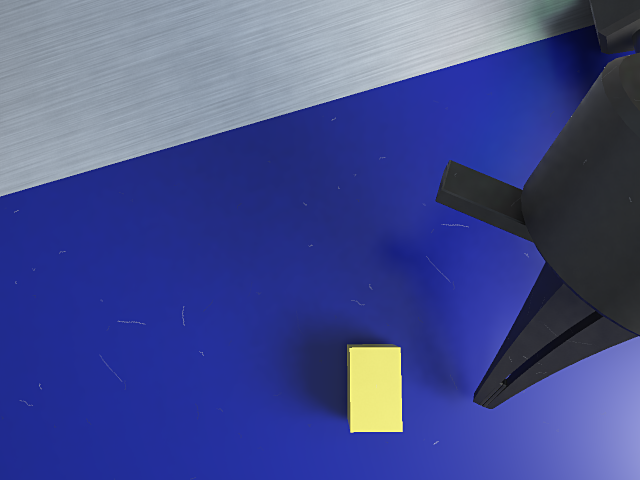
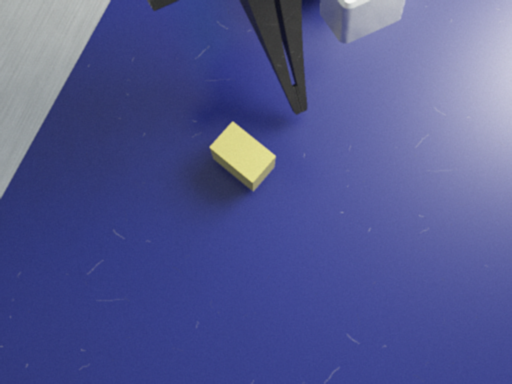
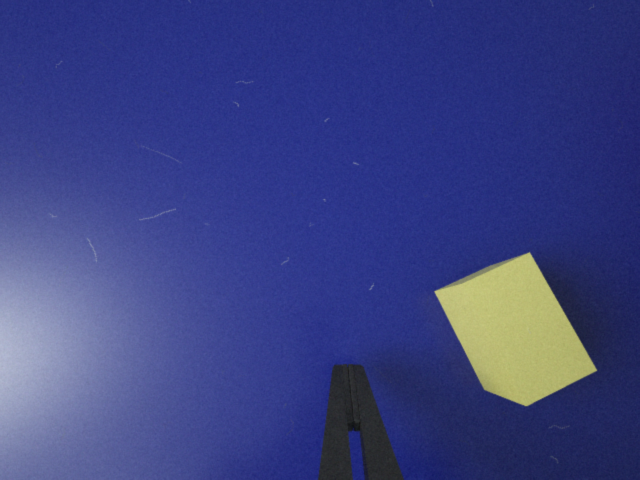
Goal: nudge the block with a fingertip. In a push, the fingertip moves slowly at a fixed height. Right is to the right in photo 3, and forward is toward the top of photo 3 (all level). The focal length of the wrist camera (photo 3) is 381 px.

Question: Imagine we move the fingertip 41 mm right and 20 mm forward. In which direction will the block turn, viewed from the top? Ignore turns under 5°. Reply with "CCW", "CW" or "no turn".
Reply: CW
